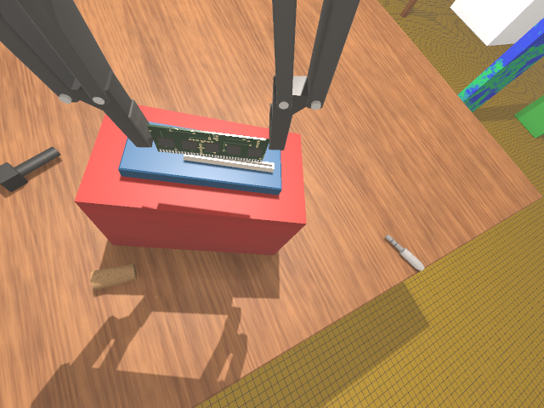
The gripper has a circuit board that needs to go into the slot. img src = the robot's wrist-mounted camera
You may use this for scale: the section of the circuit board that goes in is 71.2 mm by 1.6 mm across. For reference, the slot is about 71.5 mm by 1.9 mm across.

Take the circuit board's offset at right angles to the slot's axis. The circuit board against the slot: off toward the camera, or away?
toward the camera
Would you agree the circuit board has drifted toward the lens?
Yes
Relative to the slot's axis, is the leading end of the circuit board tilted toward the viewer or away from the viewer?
Away
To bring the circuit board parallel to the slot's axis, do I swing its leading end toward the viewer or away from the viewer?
Toward
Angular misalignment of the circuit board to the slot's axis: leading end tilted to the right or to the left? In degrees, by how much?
4 degrees right
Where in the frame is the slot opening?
(231, 159)
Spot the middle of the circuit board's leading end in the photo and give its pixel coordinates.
(211, 156)
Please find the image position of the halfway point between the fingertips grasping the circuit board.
(211, 140)
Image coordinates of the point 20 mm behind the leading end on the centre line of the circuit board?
(211, 141)
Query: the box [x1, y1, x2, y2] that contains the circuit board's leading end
[160, 149, 260, 162]
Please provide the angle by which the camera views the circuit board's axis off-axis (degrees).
28
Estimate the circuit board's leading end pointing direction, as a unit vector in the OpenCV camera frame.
[-0.19, 0.30, 0.93]
